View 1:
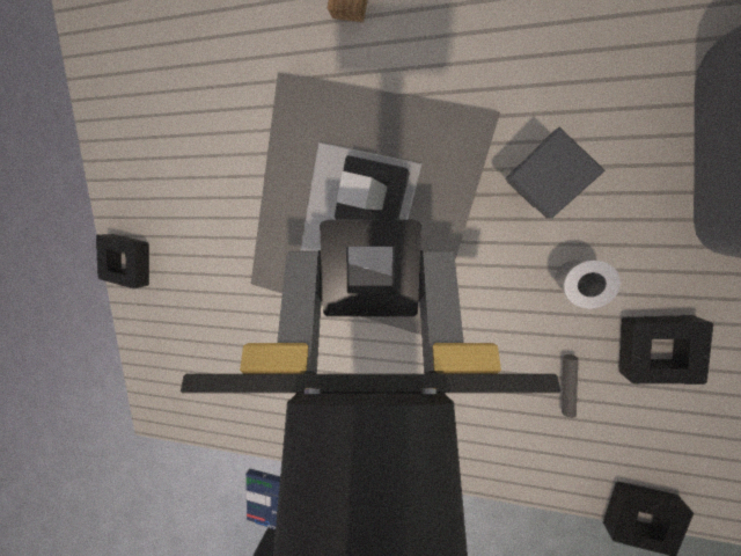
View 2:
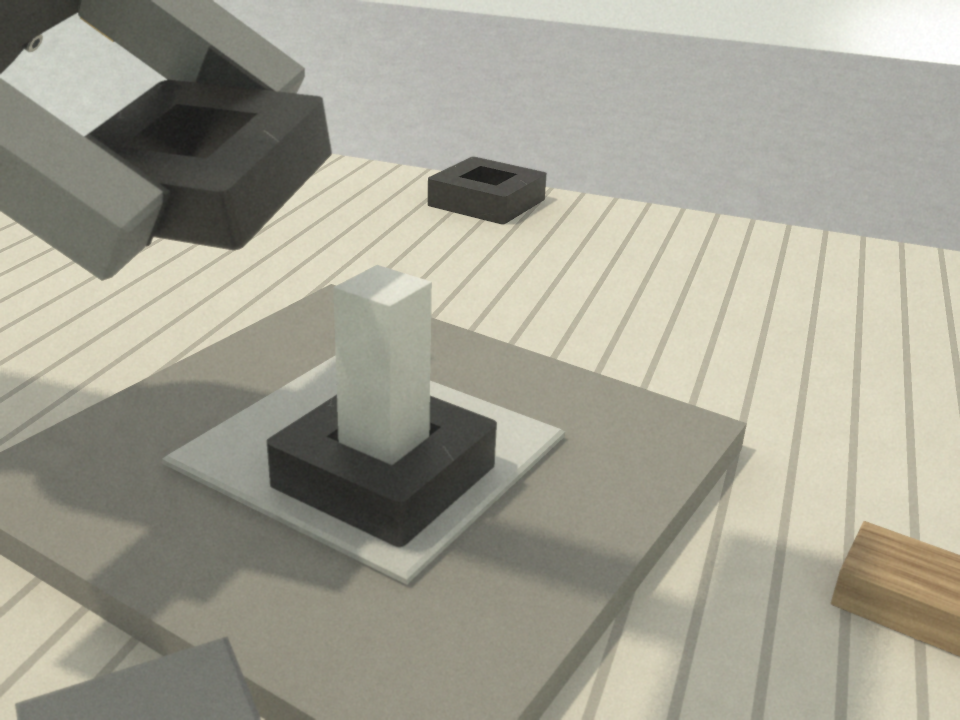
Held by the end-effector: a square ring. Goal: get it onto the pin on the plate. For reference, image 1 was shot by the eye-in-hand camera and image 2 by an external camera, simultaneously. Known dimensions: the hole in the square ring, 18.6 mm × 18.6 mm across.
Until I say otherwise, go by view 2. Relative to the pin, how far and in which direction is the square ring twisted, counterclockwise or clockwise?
It's twisted 13° counterclockwise.

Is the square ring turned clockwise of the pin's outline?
No.

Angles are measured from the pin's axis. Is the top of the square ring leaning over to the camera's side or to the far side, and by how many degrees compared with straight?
To the camera's side, 10 degrees.

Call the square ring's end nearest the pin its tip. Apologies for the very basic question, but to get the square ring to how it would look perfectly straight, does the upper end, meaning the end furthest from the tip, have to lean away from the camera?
Yes

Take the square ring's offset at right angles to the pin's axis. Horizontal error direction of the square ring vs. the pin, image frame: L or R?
L

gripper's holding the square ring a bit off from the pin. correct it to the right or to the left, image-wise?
to the right

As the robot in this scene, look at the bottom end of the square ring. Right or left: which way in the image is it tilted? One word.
right
